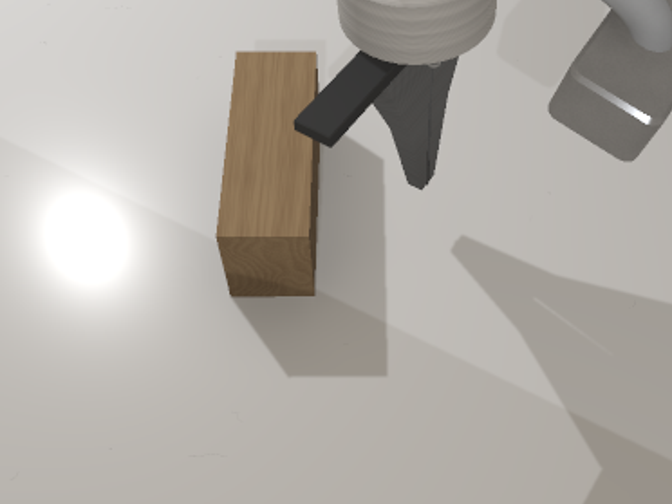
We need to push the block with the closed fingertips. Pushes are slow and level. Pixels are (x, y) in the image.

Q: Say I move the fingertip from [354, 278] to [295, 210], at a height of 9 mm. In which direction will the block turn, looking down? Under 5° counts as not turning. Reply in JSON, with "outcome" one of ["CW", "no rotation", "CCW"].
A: {"outcome": "CW"}
